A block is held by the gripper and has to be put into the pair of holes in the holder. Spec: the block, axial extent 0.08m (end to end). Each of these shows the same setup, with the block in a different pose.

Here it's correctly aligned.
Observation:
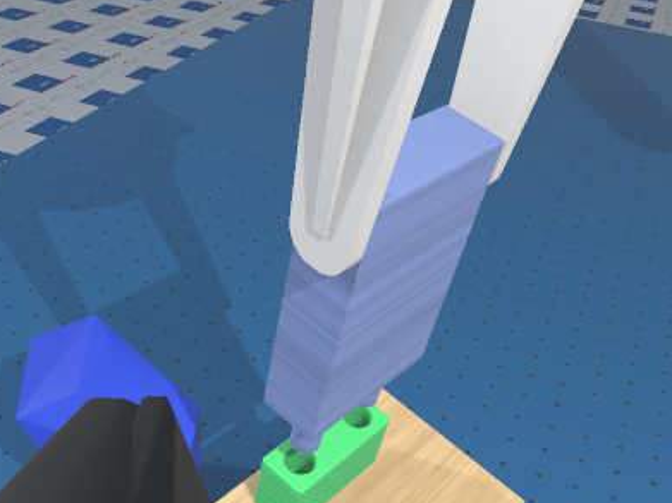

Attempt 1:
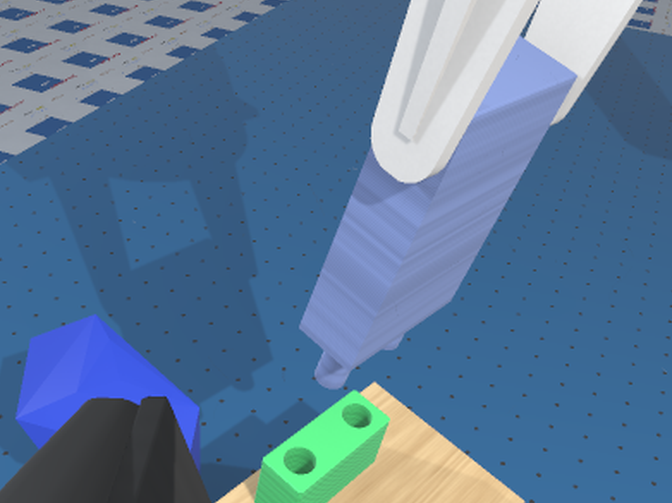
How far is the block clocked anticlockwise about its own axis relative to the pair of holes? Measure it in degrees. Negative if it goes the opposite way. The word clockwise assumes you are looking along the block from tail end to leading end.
1
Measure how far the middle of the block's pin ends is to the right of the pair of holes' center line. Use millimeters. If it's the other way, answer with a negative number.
1.1
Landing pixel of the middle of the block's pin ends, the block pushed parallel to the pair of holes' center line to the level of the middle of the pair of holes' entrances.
(340, 416)
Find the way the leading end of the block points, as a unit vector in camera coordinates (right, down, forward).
[-0.34, 0.68, 0.65]
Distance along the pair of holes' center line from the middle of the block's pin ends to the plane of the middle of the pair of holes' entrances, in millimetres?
23.1 mm

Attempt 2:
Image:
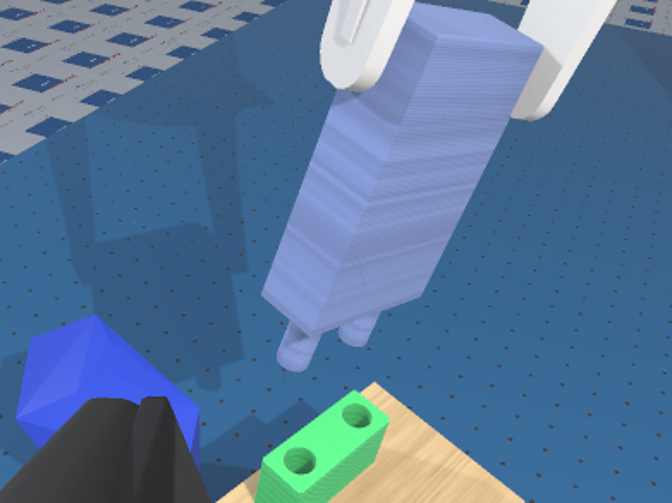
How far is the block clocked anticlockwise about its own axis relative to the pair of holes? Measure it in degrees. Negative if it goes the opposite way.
-3
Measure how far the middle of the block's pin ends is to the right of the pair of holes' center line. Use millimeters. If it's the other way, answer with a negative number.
-7.3
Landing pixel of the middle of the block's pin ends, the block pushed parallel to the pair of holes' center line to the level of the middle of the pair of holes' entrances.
(304, 422)
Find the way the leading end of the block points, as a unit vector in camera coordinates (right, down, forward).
[-0.37, 0.78, 0.51]
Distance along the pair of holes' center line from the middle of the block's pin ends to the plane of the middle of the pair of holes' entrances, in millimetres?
28.0 mm

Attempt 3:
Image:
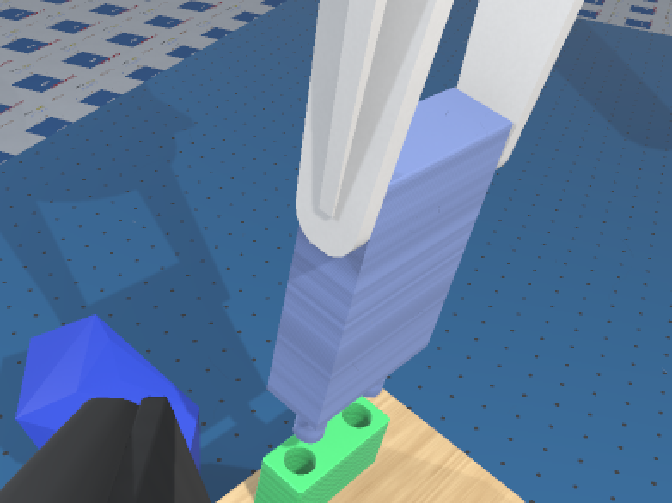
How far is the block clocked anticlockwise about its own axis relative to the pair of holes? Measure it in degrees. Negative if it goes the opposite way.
0
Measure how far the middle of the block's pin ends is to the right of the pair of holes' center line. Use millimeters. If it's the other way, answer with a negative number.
0.2
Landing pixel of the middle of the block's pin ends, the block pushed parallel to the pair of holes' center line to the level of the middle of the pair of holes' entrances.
(330, 437)
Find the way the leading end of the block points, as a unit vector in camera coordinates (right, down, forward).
[-0.23, 0.70, 0.68]
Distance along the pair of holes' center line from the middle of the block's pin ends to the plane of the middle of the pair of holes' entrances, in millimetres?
11.6 mm

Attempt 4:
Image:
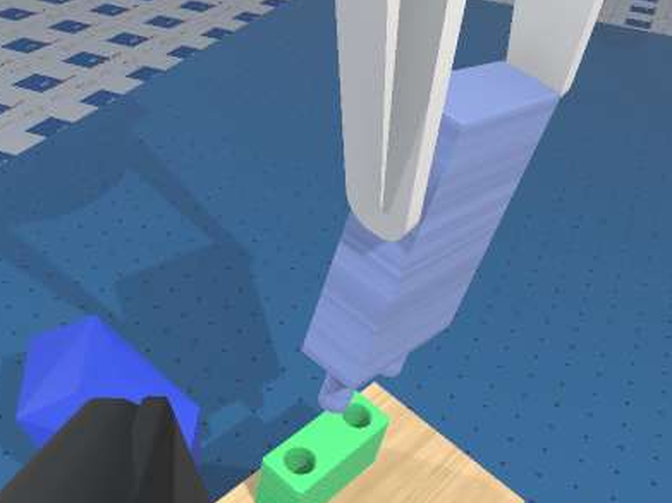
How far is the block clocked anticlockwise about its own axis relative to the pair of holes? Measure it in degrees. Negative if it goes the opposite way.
1
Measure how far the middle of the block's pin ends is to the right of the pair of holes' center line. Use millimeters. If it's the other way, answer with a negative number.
3.6
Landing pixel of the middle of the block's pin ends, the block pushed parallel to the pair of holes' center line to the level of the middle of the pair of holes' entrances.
(346, 428)
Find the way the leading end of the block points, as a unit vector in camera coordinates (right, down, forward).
[-0.31, 0.75, 0.58]
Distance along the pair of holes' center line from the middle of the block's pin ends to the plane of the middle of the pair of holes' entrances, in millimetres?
17.6 mm

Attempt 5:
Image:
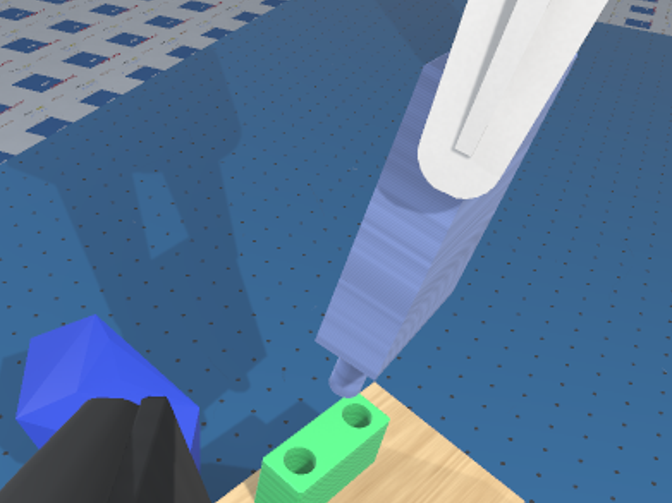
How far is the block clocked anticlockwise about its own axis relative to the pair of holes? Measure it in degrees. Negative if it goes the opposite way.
10
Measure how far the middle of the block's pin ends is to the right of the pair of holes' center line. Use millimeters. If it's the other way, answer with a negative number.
3.4
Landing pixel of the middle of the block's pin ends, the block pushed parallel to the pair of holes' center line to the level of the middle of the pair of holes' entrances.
(345, 430)
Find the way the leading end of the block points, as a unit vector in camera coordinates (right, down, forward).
[-0.33, 0.70, 0.64]
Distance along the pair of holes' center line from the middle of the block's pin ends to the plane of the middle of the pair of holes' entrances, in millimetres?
26.9 mm

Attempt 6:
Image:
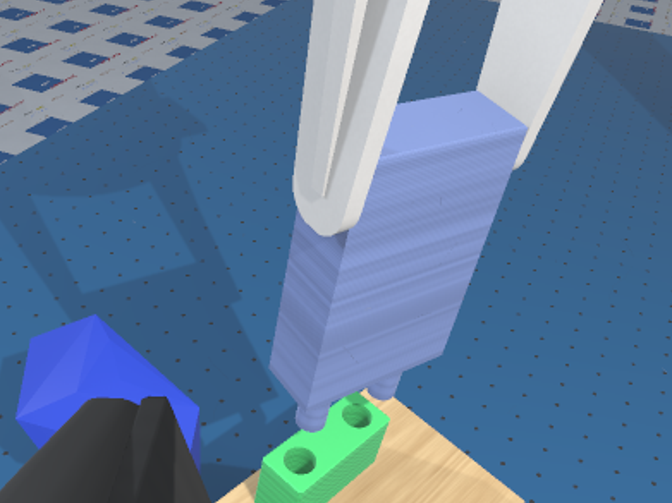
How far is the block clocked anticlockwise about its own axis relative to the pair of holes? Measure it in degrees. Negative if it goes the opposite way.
-12
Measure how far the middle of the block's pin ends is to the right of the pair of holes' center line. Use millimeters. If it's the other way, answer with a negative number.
1.8
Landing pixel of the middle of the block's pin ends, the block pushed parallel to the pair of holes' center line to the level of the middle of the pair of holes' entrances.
(337, 433)
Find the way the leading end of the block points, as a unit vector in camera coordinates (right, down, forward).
[-0.22, 0.72, 0.66]
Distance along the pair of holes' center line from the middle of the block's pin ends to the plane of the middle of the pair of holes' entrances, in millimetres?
11.6 mm
